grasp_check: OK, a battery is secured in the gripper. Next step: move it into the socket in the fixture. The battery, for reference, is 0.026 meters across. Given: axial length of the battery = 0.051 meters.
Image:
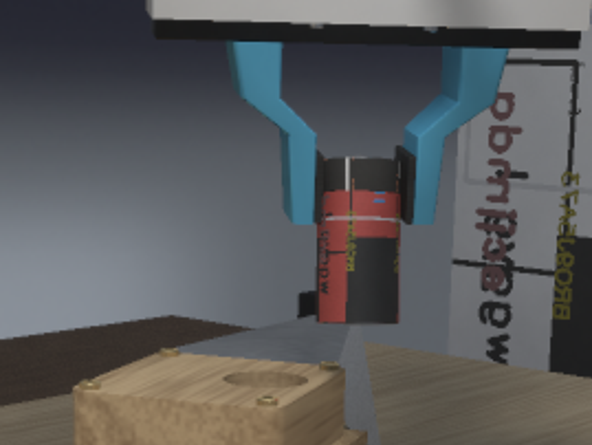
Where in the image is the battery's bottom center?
(357, 324)

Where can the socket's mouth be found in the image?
(265, 379)

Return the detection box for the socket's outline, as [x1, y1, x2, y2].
[222, 371, 308, 387]

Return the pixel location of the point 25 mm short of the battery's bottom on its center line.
(358, 243)

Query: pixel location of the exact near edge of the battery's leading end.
(358, 323)

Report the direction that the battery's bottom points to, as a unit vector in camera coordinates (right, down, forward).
[-0.01, 1.00, 0.10]

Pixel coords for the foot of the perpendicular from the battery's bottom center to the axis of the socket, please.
(266, 320)

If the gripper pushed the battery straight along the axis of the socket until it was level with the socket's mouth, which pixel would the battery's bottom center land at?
(355, 382)

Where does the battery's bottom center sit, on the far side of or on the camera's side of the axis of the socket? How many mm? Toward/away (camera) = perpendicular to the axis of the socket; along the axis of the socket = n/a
Can't tell exactly from this view: probably between 14.0 mm to the camera's side and 1.0 mm to the far side. I'd look again from closer, or from another side.

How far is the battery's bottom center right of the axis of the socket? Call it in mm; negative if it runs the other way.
28.4

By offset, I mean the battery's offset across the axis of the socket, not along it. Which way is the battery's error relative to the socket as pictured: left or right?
Right

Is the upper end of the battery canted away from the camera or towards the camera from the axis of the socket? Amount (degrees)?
10 degrees away

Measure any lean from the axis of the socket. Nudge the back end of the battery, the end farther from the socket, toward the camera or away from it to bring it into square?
Toward the camera
